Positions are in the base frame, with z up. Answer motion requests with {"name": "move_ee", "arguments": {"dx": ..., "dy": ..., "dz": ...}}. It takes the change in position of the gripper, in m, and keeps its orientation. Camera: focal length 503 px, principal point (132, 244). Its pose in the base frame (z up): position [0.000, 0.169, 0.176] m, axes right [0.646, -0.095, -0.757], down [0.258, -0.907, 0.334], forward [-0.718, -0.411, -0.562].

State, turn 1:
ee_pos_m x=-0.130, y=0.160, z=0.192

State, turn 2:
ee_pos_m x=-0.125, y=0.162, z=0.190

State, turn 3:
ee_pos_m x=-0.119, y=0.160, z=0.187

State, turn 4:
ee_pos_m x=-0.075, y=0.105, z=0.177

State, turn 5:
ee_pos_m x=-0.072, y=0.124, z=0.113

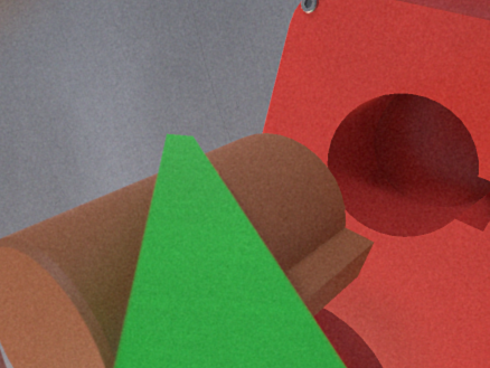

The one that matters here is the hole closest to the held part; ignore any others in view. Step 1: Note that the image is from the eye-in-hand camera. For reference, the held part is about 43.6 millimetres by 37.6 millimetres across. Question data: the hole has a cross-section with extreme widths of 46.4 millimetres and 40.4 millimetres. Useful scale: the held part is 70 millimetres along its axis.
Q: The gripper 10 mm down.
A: {"name": "move_ee", "arguments": {"dx": 0.000, "dy": 0.000, "dz": -0.010}}

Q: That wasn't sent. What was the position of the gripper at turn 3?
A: x=-0.119, y=0.160, z=0.187

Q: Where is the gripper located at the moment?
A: x=-0.072, y=0.124, z=0.113

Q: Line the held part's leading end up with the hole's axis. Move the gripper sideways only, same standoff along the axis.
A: {"name": "move_ee", "arguments": {"dx": 0.010, "dy": 0.001, "dz": 0.000}}
